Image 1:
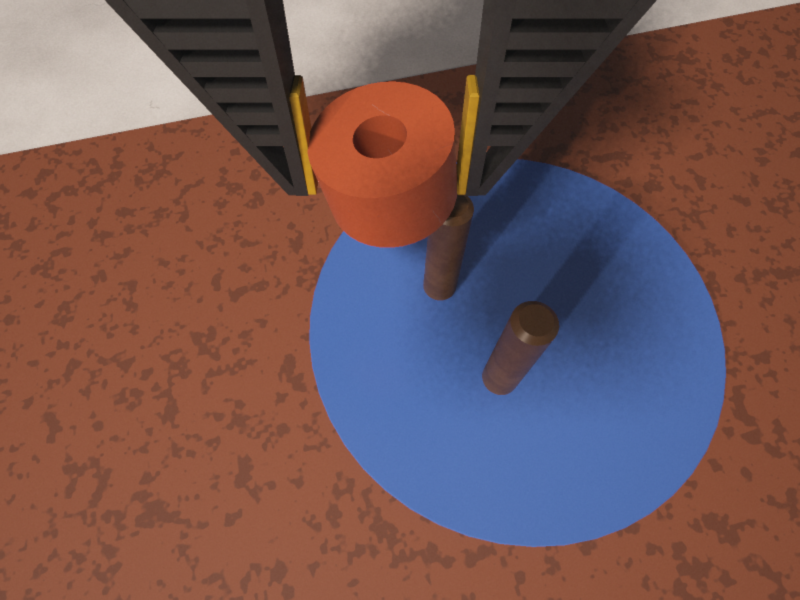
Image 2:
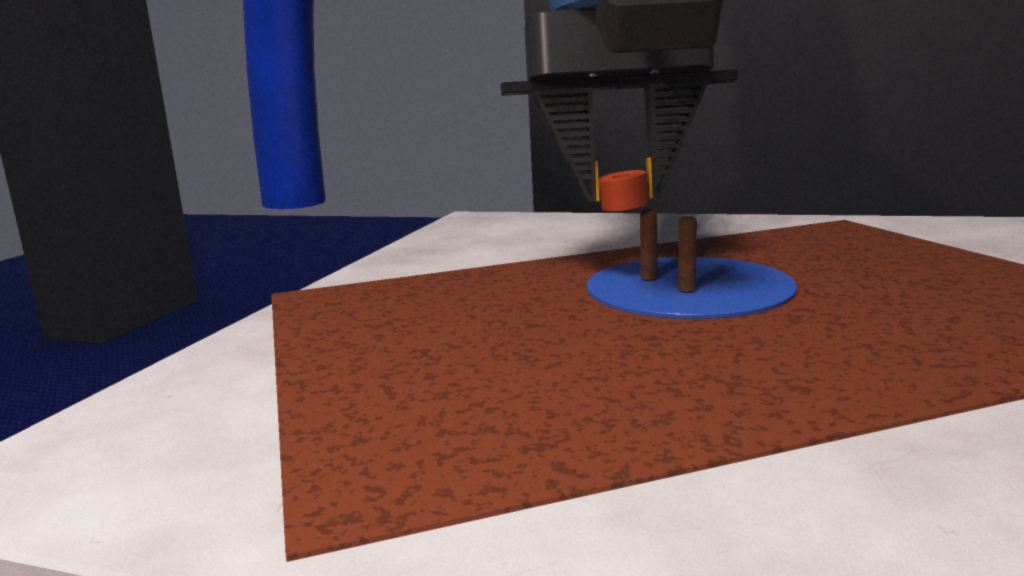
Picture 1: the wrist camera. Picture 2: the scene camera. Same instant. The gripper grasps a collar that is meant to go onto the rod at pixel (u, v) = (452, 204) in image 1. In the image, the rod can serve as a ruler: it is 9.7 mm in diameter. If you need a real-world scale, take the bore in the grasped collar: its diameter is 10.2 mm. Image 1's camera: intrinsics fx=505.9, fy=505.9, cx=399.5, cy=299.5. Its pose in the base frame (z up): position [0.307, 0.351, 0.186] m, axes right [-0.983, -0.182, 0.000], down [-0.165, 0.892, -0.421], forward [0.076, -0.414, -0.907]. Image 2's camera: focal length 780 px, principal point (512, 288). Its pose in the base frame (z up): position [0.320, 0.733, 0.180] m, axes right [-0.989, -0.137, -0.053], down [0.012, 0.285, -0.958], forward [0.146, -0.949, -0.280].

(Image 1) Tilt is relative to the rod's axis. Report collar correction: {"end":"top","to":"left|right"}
{"end":"top","to":"right"}
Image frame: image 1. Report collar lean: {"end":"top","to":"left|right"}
{"end":"top","to":"left"}
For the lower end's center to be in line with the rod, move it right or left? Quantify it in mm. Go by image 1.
Right, 13.1 mm
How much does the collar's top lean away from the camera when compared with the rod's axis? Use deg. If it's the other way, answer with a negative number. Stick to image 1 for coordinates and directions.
-1
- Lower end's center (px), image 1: (393, 193)
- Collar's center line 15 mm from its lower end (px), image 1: (381, 144)
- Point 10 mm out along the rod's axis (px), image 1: (457, 175)
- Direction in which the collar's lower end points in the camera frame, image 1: [0.13, 0.41, 0.90]
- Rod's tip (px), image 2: (648, 210)
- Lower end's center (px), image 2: (625, 205)
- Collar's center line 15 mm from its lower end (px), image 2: (621, 179)
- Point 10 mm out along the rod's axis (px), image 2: (648, 192)
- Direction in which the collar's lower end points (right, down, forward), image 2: [0.18, 0.94, 0.28]
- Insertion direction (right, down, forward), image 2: [0.05, 0.96, 0.28]
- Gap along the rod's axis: 3.5 mm
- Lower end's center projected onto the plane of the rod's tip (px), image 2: (625, 211)
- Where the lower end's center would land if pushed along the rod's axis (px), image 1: (393, 202)
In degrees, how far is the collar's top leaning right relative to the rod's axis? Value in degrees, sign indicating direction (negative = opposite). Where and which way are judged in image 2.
-7
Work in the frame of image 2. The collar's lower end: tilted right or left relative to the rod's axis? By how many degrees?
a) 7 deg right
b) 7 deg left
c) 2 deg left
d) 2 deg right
a
